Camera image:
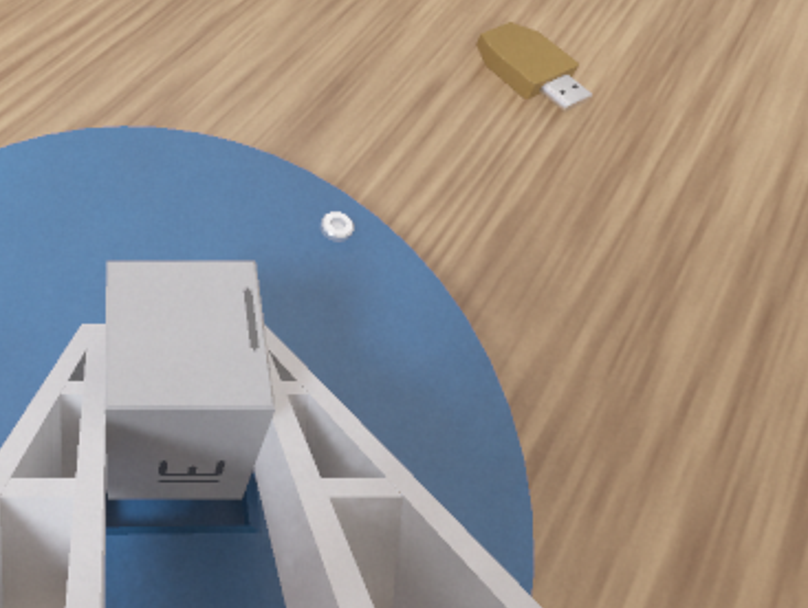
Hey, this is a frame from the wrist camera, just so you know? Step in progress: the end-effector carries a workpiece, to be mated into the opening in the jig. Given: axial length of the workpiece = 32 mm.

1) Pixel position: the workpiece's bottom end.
(171,432)

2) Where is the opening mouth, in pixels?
(171,446)

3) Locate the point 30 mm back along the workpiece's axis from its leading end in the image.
(184,337)

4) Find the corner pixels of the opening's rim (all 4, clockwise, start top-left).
(100,378), (233,376), (250,522), (100,524)

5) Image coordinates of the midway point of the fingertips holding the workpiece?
(172,357)

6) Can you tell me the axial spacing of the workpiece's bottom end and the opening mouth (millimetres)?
2 mm

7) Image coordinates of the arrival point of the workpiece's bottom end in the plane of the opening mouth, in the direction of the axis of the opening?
(170,436)

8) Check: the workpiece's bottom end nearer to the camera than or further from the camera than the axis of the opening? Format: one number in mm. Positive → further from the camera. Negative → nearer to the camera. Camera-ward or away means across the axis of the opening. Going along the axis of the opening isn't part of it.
1

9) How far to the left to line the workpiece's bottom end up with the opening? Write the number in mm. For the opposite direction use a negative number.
0

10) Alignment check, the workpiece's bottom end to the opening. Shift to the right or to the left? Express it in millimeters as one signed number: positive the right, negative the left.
0
